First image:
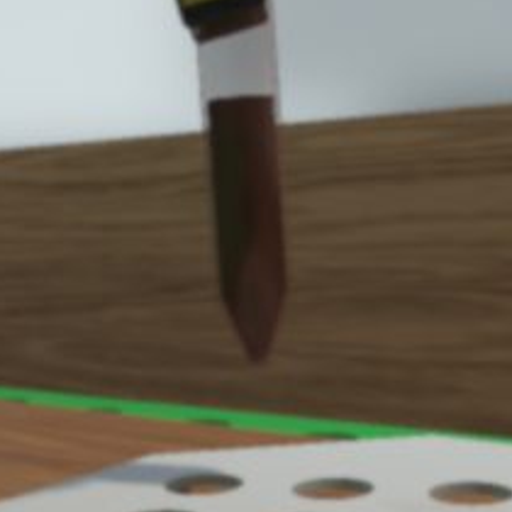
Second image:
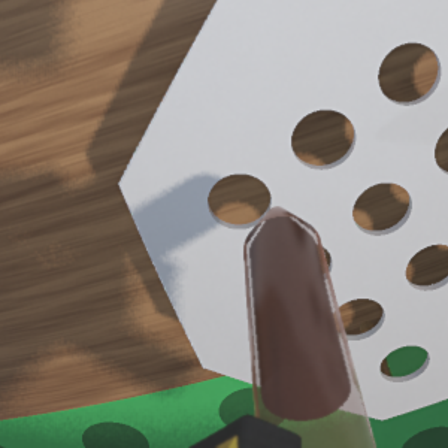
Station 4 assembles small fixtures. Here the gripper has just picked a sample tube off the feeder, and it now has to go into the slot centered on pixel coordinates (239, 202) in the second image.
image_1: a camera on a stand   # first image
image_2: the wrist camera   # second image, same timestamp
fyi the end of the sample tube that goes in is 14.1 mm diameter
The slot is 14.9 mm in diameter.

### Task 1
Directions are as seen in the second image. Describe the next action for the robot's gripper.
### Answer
Shift the sample tube 7.5 mm to the left and 8.5 mm further from the camera. Then slide it straight in.
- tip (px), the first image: (259, 364)
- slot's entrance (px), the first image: (203, 484)
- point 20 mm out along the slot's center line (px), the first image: (197, 378)
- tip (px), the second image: (277, 213)
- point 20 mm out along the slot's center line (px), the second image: (244, 249)
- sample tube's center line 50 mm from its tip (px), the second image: (308, 403)
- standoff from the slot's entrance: 22.0 mm
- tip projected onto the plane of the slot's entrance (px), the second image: (267, 165)
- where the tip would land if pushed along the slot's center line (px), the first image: (264, 481)
